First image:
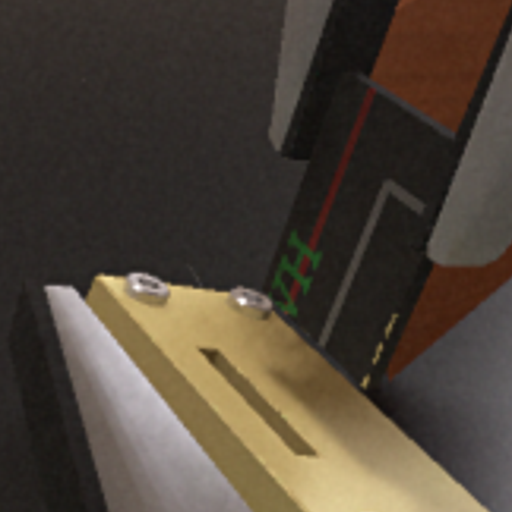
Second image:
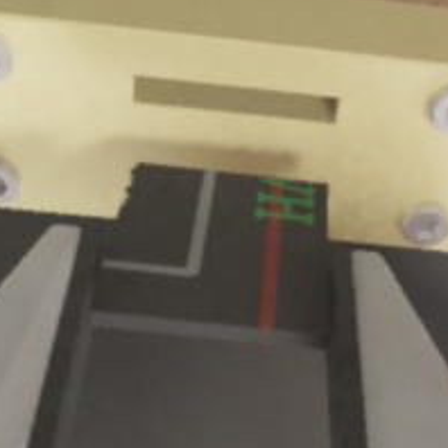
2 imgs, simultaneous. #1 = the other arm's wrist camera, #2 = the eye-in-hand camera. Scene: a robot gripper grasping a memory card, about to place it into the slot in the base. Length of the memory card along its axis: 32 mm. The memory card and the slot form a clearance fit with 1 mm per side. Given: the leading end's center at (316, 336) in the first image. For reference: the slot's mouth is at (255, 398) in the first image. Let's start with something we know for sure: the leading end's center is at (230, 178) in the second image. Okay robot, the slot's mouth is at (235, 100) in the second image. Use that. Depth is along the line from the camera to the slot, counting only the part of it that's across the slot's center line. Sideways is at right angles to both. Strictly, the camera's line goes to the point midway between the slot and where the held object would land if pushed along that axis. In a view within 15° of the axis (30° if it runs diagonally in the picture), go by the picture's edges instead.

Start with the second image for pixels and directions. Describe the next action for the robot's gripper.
Swing the memory card's tail end 2° right and 9° away from the camera, pivoting on its leading end. Move the memory card 4.6 mm towards the camera. Then slide it straight in.
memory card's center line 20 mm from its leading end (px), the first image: (372, 200)
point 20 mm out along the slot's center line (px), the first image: (323, 267)
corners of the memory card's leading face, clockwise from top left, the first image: (261, 289), (274, 289), (377, 389), (363, 390)
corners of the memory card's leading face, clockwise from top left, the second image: (133, 160), (328, 182), (326, 197), (132, 175)
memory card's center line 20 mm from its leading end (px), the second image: (217, 266)
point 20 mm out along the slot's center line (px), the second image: (227, 199)
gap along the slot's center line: 10.1 mm
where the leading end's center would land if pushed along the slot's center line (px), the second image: (234, 131)
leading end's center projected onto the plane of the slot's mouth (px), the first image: (282, 400)
